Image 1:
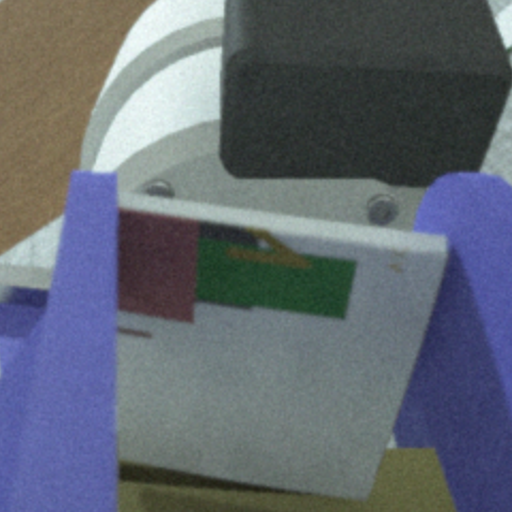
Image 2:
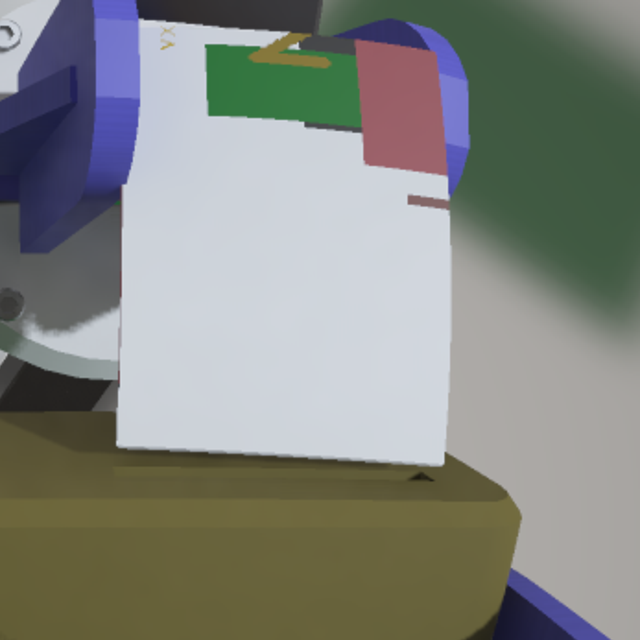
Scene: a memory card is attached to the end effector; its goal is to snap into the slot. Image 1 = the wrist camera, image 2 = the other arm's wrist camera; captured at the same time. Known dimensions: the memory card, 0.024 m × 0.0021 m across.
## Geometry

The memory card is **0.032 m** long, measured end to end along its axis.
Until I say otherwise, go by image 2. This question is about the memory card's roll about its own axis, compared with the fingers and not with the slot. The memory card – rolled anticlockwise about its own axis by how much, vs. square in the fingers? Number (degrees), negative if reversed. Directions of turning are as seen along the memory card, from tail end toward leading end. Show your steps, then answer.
Across its leading end, its midline runs from (117, 447) to (438, 465)
Square in the fingers, that would run from (120, 451) to (419, 460)
So it's rolled about 16° clockwise
Answer: -16
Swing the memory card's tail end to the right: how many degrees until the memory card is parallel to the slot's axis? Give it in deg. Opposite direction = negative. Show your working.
Leading end at (283, 455)
30 mm back along its center line: (282, 59)
If it were straight, that would be at (294, 33)
The difference has a component of 13.6 px to the left
At about 13.98 px/mm, that's 13.6 / 13.98 = 1.0 mm
Its tail end leans asin(1.0 / 30) = 2° that way, so its leading end points to the right
Answer: 2
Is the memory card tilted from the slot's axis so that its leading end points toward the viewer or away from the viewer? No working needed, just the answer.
Toward
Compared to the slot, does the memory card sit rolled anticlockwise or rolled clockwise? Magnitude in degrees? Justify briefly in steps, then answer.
Across its leading end, its midline runs from (117, 447) to (438, 465)
Matched to the slot, that would run from (117, 449) to (429, 463)
So it's rolled about 8° clockwise
Answer: Clockwise, 8°
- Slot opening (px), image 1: (243, 482)
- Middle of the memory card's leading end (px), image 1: (243, 474)
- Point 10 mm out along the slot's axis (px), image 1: (255, 409)
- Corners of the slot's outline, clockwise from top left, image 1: (119, 463), (365, 478), (367, 496), (116, 480)
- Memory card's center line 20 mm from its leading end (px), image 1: (264, 338)
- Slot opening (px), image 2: (281, 473)
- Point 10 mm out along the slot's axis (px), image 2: (291, 333)
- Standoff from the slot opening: 1.3 mm
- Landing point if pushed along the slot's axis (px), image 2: (282, 472)
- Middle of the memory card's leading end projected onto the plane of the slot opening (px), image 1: (242, 482)
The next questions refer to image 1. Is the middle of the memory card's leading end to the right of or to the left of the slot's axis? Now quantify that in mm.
Left, 0.1 mm
